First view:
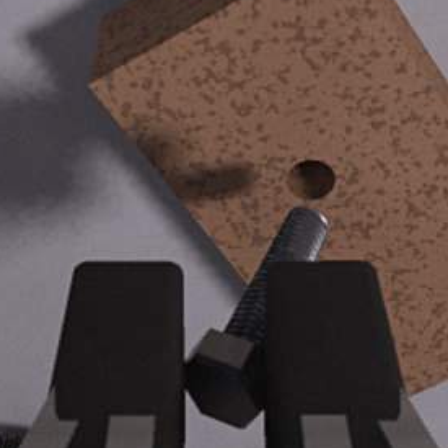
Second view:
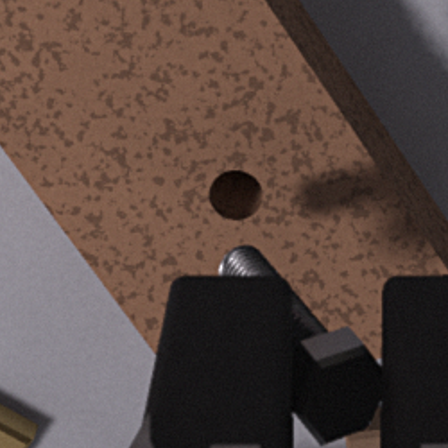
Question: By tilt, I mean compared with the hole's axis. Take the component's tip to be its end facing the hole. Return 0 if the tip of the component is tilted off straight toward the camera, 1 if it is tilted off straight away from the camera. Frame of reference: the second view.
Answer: 1

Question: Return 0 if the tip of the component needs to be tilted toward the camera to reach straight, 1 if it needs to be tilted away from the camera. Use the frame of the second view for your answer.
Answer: 0

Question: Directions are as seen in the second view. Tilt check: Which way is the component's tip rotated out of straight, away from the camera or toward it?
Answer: The tip is rotated 7° away from the camera.

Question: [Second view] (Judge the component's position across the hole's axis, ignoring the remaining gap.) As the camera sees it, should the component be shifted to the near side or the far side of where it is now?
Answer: the near side

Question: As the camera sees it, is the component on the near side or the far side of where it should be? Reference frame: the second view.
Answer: the far side

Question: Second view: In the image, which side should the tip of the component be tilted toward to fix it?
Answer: Right

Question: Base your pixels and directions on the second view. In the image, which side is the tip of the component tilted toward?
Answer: Left

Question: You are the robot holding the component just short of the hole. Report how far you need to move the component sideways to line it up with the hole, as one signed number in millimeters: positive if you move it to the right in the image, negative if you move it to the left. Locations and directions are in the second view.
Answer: -1.6 mm

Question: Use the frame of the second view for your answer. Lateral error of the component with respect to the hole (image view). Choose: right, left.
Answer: Right

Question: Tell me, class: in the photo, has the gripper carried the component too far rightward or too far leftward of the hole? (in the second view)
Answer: It has carried it too far rightward.
